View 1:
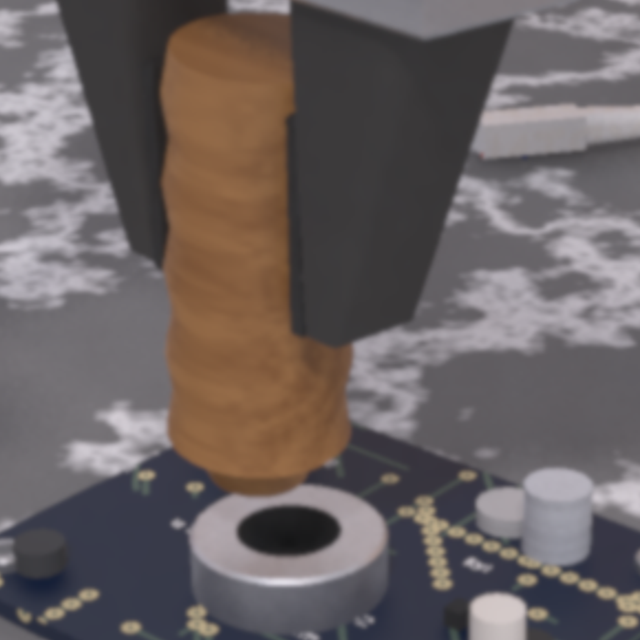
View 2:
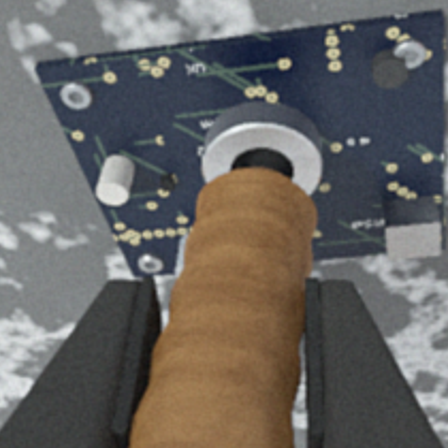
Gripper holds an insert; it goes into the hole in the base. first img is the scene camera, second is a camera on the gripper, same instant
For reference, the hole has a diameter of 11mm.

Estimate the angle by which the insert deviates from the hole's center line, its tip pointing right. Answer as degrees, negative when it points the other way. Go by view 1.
-2

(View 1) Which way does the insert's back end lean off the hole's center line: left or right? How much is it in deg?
2° right

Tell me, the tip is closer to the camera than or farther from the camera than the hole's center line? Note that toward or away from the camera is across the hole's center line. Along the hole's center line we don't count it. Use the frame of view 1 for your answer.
closer

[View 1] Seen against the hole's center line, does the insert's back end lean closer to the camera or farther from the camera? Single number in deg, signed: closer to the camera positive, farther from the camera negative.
+5

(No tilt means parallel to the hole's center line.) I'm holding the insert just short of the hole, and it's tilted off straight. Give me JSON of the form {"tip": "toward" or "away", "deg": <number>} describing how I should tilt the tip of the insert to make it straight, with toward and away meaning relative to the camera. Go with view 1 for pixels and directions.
{"tip": "toward", "deg": 5}
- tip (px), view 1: [258, 470]
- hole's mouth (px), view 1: [288, 530]
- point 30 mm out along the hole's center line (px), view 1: [282, 260]
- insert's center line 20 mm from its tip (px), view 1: [260, 295]
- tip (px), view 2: [261, 190]
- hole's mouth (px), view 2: [262, 171]
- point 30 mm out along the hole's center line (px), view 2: [255, 322]
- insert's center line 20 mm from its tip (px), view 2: [241, 292]
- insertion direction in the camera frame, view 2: [0.00, -0.66, 0.75]
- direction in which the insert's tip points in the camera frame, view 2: [0.10, -0.63, 0.77]
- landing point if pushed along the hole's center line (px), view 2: [262, 155]
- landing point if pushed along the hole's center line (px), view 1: [260, 541]

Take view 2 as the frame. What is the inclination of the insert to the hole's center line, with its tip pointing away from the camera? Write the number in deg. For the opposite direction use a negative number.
+1
